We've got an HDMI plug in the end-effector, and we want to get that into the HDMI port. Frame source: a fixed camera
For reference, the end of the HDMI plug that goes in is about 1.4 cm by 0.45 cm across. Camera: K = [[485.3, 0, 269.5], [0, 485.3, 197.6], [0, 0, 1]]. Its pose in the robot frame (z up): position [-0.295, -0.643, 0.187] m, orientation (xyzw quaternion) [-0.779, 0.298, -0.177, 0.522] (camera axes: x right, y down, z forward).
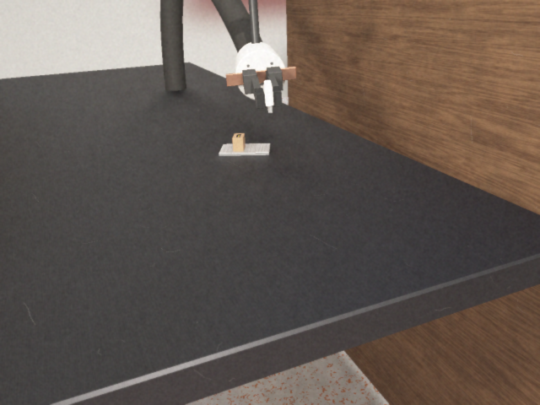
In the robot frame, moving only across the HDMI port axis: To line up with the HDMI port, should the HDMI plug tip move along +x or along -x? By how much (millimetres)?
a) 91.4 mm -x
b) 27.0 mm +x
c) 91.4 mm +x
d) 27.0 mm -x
d

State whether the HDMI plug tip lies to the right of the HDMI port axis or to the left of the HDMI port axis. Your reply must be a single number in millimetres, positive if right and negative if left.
41.5

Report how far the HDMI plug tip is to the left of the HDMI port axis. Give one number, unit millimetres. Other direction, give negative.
-41.5

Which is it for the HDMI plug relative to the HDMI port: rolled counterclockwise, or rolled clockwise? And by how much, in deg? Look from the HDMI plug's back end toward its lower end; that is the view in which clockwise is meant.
Can't tell exactly from this view: probably between 5.0° clockwise and 38.0° counterclockwise. A closer look or another angle would help.

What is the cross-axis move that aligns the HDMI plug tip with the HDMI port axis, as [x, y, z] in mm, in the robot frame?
[-27.0, 33.0, 0.0]

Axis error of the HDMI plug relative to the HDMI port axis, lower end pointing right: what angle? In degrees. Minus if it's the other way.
2.8

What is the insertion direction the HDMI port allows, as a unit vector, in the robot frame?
[0.00, 0.00, -1.00]

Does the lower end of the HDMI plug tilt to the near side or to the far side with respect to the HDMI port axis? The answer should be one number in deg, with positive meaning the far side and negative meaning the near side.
5.4

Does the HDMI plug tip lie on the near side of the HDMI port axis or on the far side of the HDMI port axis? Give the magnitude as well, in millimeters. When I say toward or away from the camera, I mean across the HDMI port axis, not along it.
Hard to tell from this view: somewhere between 25.0 mm to the near side and 5.0 mm to the near side. I'd look again from closer, or from another side.

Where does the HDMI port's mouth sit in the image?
(238, 135)

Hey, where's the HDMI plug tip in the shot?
(270, 111)

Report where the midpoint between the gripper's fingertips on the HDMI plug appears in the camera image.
(269, 100)

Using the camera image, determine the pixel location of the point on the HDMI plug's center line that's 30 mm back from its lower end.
(268, 87)

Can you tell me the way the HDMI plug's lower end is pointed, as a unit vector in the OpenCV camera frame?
[0.08, 0.88, 0.48]

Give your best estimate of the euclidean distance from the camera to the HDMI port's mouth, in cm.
63.5 cm

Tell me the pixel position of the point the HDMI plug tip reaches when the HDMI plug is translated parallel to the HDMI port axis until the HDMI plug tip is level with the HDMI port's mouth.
(270, 136)
